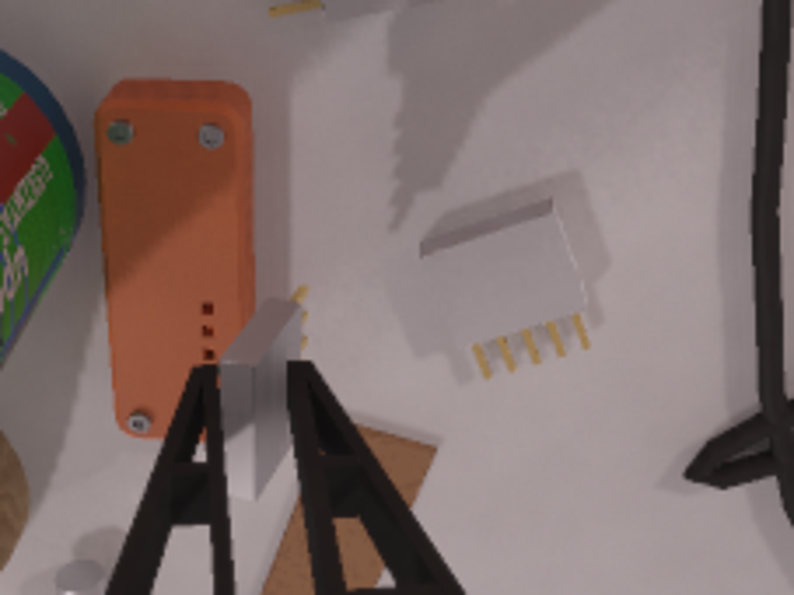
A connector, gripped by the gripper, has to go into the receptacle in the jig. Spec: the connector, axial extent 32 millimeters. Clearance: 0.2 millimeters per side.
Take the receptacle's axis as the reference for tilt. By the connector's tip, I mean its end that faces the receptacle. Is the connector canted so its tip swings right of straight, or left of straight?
Right

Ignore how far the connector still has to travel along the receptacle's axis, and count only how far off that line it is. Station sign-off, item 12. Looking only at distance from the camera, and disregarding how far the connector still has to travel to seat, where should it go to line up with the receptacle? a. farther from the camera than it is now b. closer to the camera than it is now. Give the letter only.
a

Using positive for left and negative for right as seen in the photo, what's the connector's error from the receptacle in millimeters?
-16.3 mm

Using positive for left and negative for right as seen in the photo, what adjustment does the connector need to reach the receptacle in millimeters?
+16.3 mm
